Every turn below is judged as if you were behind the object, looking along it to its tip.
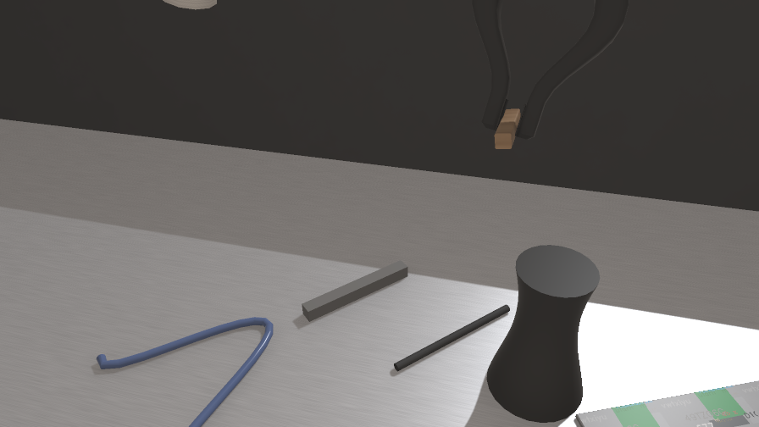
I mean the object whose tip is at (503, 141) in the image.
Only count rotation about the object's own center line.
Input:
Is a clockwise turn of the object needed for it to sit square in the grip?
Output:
No
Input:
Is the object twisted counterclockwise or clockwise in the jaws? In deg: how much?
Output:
Clockwise, 17.3°
